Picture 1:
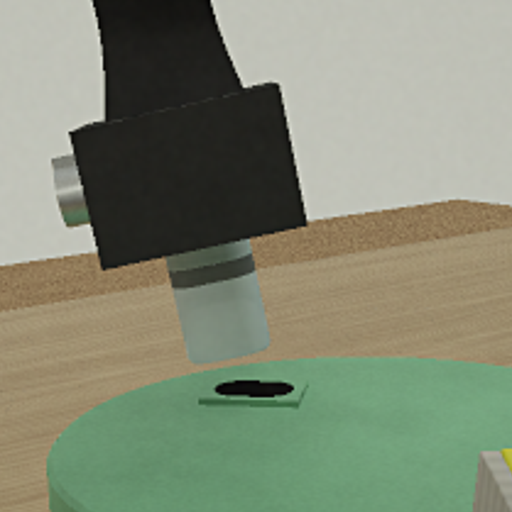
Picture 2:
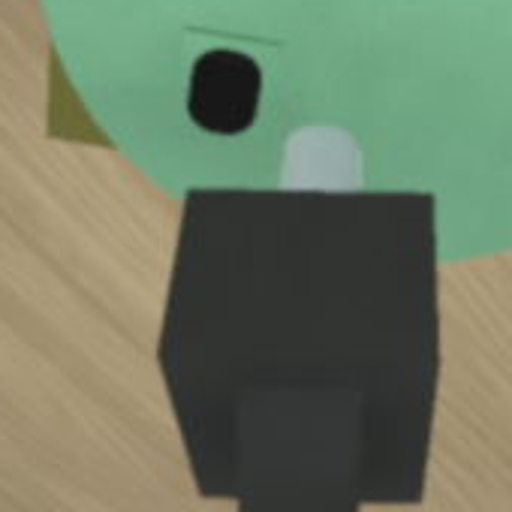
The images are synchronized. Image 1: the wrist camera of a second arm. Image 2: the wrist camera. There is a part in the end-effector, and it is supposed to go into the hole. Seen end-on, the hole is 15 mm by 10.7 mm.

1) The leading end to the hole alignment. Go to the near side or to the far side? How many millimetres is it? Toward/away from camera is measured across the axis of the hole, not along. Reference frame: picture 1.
15 mm to the far side
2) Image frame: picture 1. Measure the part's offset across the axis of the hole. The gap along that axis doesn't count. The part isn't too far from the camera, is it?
No, it isn't.
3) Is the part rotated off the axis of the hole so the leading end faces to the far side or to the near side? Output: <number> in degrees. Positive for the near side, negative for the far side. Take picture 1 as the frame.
1
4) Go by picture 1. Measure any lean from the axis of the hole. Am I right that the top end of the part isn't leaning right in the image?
Yes
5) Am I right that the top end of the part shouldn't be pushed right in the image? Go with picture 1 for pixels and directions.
No
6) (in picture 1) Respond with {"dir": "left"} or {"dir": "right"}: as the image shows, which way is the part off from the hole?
{"dir": "left"}
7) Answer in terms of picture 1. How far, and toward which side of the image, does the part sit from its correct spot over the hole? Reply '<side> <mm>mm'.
left 4mm
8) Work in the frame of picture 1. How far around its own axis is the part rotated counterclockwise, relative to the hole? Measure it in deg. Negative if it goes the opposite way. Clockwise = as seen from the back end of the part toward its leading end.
12
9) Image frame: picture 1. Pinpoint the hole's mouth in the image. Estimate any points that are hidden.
(253,388)
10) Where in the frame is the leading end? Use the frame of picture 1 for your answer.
(230,352)
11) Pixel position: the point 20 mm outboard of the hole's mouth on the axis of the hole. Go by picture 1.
(251,285)
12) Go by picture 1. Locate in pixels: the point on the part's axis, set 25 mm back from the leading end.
(199,214)
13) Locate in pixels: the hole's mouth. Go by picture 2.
(224,92)
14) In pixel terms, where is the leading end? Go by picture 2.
(322,161)
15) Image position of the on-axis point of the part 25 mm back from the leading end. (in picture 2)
(312,306)
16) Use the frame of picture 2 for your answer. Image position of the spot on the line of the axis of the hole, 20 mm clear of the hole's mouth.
(207,172)
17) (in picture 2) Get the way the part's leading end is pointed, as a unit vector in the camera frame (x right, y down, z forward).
[0.03, -0.69, 0.73]
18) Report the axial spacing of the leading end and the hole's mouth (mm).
11
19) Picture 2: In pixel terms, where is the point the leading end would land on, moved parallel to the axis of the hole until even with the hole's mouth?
(324,118)
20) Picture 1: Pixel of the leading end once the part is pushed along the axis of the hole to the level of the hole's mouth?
(232,412)
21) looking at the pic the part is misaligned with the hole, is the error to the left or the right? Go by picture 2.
to the right
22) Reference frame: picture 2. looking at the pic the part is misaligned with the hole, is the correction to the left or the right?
to the left
